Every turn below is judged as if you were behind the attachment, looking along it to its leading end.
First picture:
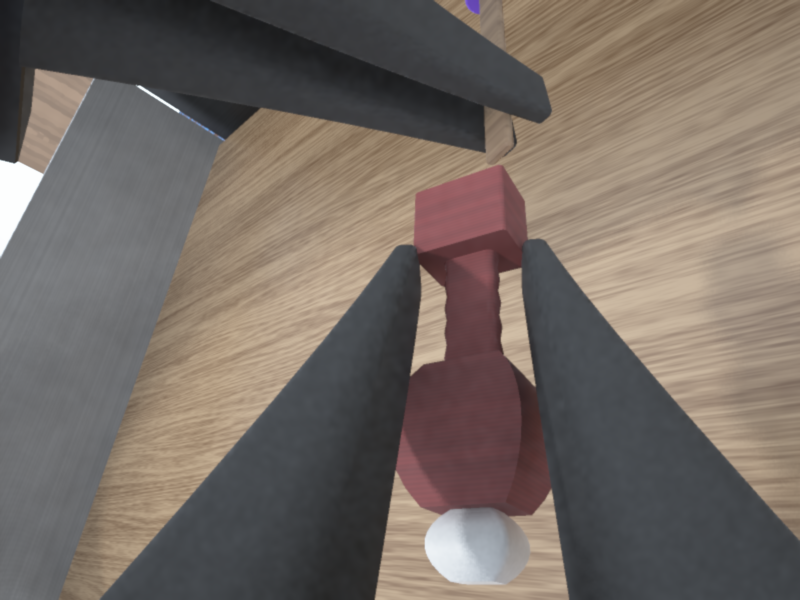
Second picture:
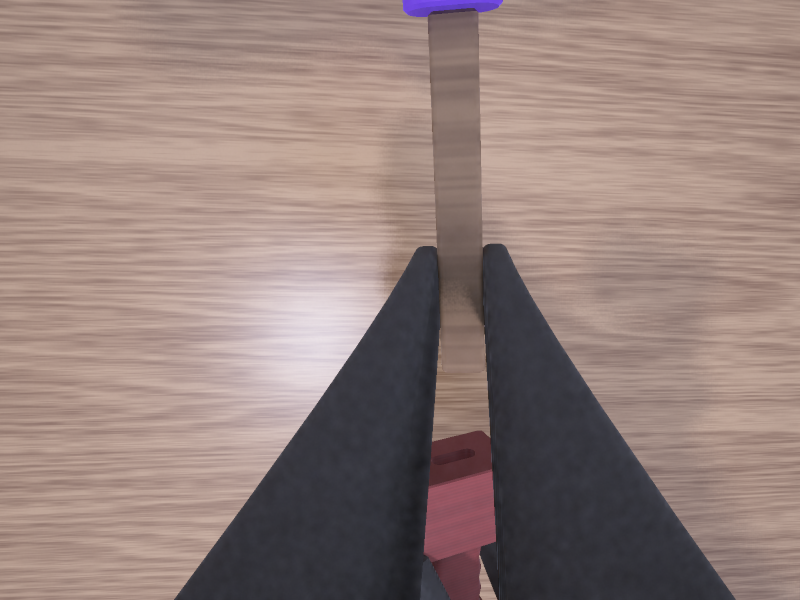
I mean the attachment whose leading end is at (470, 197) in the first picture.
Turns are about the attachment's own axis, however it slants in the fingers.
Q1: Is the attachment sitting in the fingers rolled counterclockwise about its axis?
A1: yes
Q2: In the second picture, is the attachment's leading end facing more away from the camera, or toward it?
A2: toward
